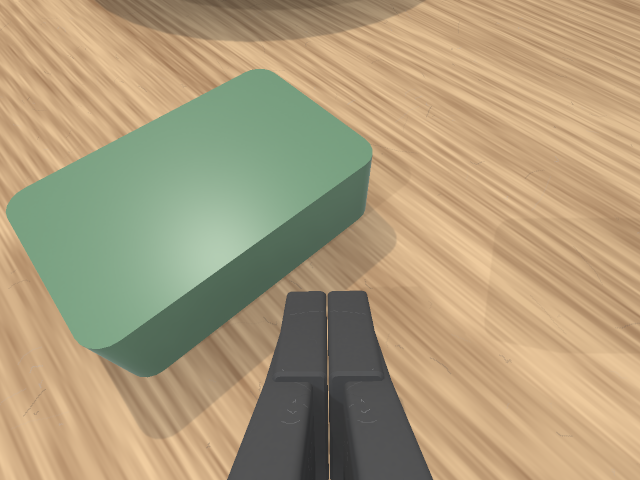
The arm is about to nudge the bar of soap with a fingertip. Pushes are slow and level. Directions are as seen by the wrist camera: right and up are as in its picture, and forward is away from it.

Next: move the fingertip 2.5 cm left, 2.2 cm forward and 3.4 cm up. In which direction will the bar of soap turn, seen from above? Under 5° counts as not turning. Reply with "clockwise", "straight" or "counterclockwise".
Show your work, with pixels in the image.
The push goes from [327, 338] to [234, 194].
In the image, it goes mostly up.
The center of mass is at [209, 204]. Projected to the push's height, it's at [203, 191].
The push's line passes right of the center of mass.
Pushing up, right of the center of mass, turns it counterclockwise.
Answer: counterclockwise
